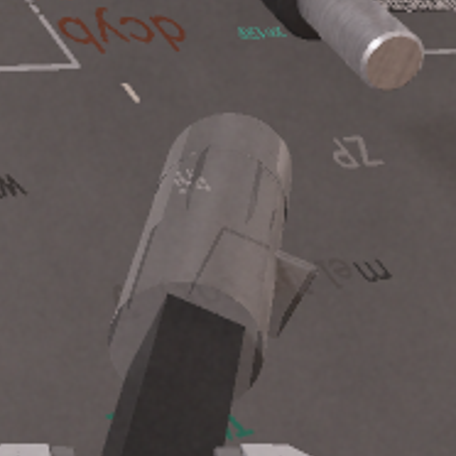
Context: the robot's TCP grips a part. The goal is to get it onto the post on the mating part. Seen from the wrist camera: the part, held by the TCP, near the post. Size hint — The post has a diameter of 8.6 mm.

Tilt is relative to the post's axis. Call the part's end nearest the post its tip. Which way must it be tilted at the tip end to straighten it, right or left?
left

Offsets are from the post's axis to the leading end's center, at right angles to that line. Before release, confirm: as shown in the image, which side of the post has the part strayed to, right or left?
Left

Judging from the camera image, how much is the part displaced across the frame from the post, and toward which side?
21.8 mm toward the left

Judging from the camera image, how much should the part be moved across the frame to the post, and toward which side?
21.8 mm toward the right

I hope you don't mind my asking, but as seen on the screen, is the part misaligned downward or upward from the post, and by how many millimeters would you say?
Downward, 13.5 mm

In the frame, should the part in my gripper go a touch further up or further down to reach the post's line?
up

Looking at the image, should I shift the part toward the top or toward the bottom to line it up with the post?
Shift it toward the top of the image.
